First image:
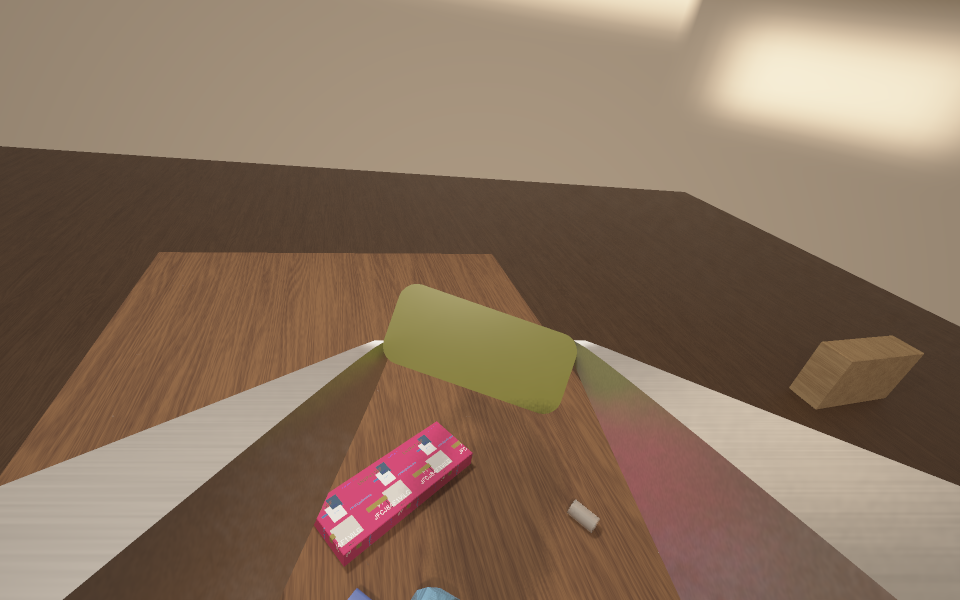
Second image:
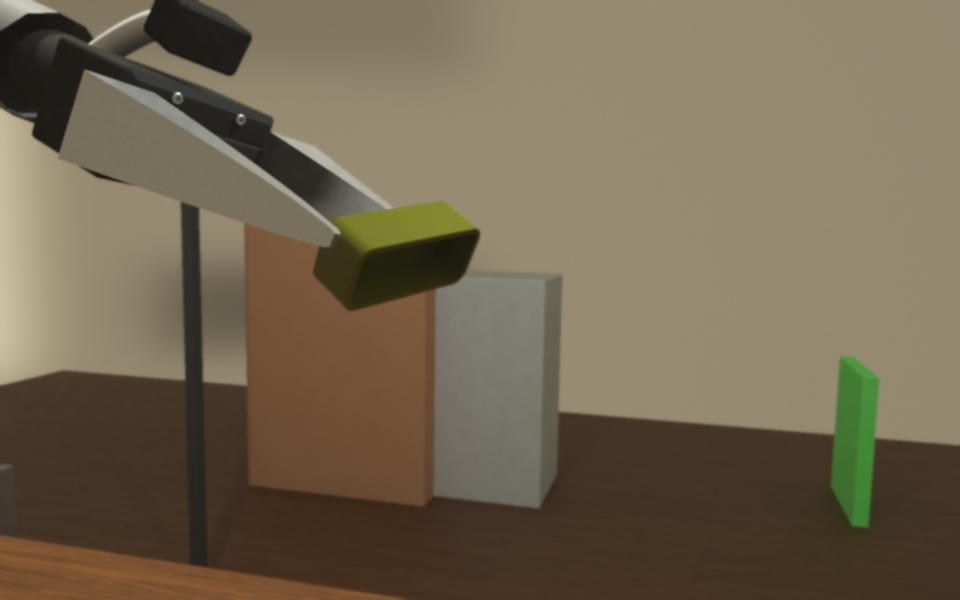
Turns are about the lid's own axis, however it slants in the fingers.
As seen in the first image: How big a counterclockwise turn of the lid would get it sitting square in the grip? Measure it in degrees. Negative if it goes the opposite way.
19
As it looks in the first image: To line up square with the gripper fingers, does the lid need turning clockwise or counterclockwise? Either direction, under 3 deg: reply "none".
Counterclockwise
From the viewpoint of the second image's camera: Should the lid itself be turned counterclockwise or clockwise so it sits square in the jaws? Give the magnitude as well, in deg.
Clockwise, 19 deg
